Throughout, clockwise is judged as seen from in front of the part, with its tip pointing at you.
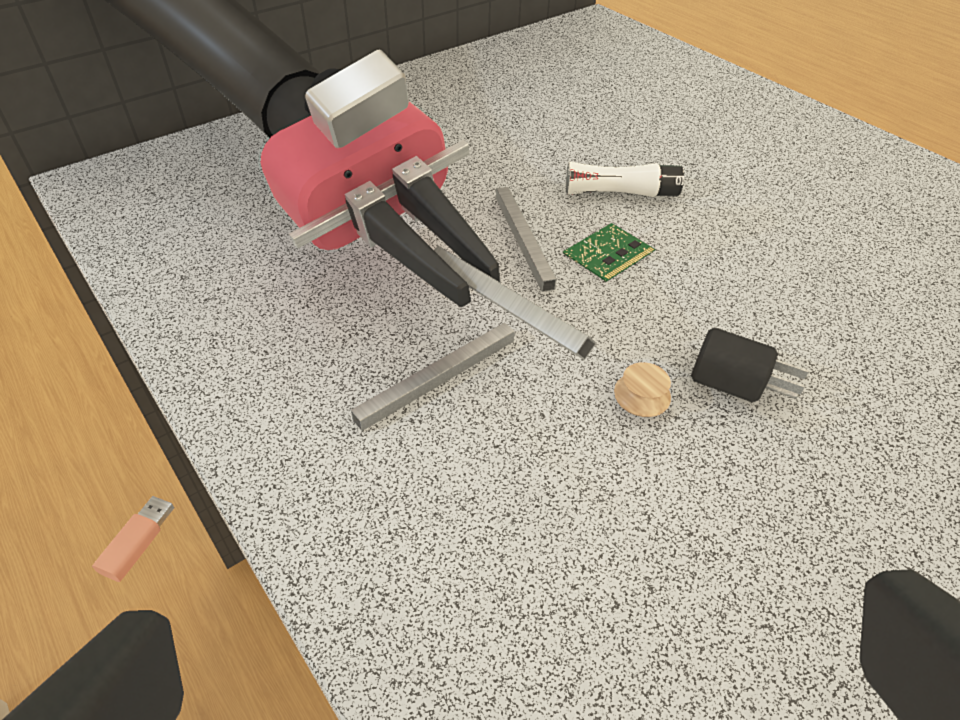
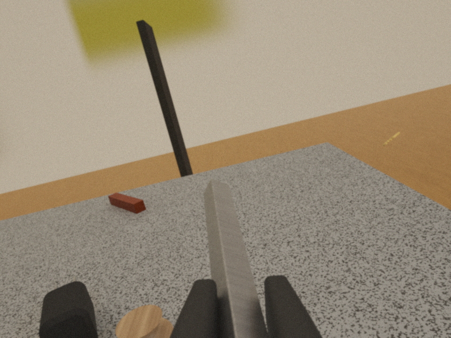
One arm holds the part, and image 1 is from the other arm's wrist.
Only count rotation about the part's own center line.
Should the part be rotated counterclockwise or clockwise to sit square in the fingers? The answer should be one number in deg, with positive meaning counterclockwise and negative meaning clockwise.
-29
